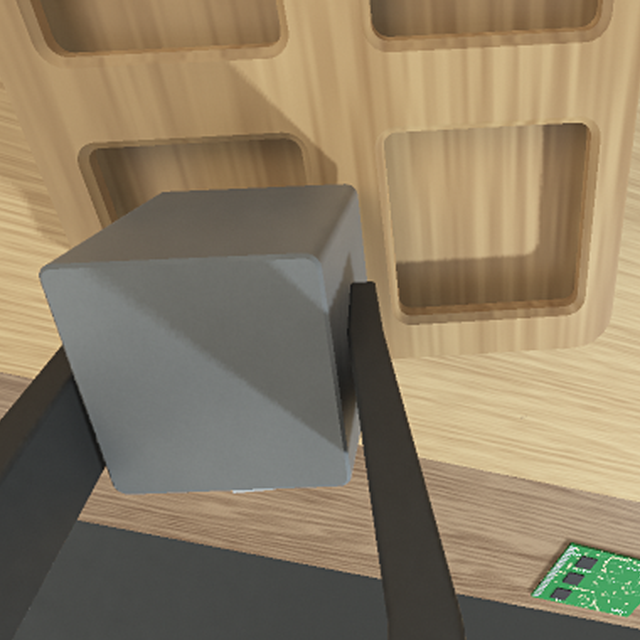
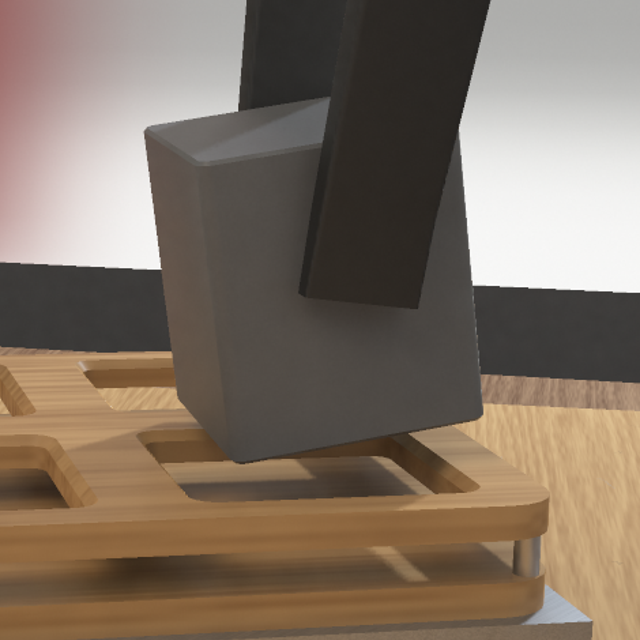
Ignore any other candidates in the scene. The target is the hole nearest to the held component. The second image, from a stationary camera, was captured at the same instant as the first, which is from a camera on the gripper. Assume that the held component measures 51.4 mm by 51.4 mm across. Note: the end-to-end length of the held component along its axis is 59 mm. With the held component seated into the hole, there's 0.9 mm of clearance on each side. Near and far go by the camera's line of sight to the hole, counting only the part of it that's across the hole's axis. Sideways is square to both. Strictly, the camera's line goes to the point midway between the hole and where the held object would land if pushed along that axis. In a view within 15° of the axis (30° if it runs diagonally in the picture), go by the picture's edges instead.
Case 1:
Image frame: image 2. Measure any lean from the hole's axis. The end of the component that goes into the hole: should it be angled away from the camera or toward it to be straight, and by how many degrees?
Toward the camera, 4.8°
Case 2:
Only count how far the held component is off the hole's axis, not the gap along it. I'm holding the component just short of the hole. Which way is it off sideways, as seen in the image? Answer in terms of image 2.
Right.
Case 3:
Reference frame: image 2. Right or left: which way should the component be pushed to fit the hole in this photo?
It should be pushed to the left.
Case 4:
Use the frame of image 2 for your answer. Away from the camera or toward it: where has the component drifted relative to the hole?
Away from it
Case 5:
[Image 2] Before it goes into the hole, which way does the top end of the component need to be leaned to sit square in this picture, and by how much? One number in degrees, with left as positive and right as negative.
-7.8°
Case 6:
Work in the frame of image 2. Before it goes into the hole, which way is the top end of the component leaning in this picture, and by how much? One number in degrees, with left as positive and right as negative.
7.8°
